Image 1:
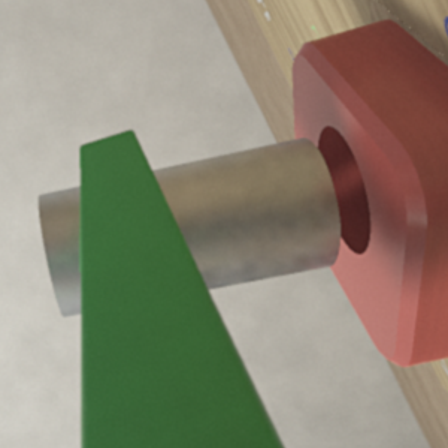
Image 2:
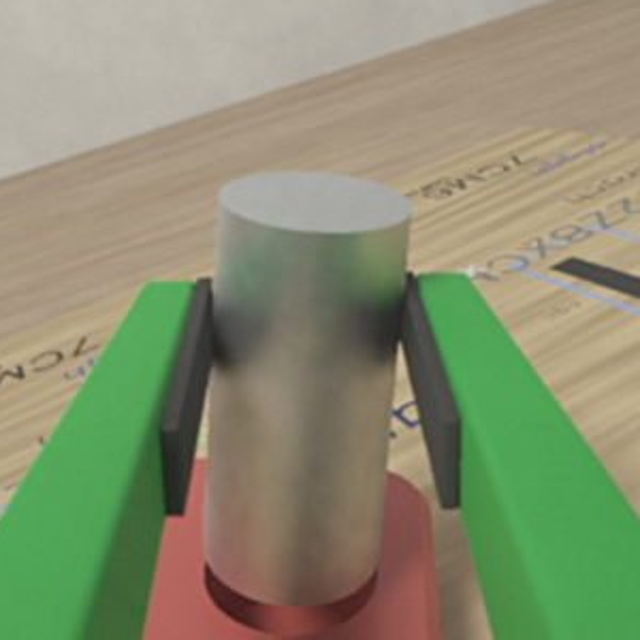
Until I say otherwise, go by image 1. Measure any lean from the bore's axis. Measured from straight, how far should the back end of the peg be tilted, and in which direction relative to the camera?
2°, away from the camera

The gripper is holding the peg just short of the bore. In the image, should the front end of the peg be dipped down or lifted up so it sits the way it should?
up

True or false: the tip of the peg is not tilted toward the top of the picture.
True

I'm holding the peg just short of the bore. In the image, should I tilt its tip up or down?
Up

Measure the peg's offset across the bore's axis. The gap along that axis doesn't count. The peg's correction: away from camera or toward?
Away from the camera.

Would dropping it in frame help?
No

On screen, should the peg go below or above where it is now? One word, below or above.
above

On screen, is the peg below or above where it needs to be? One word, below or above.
below
